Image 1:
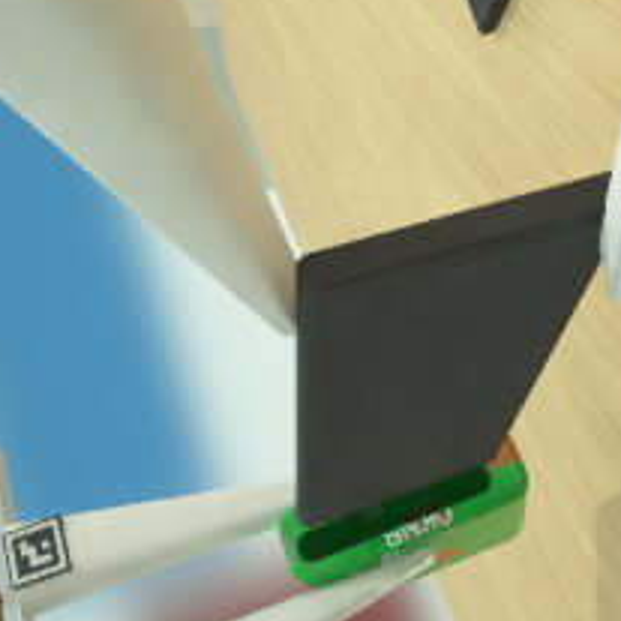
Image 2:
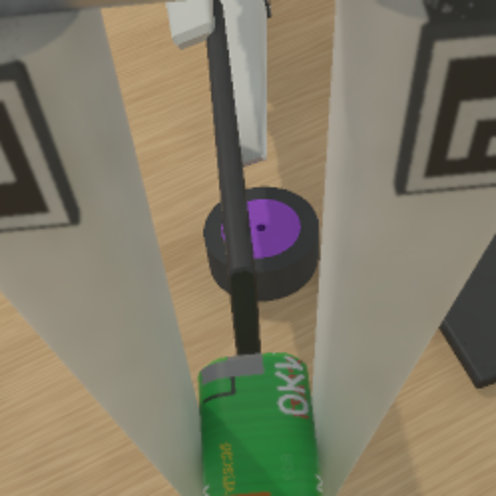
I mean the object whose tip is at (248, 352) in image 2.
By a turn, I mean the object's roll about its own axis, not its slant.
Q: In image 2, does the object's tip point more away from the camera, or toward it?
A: toward
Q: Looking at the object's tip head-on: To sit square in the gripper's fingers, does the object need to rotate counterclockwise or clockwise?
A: counterclockwise
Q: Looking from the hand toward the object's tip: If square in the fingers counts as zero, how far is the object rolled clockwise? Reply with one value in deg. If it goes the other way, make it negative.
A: -17
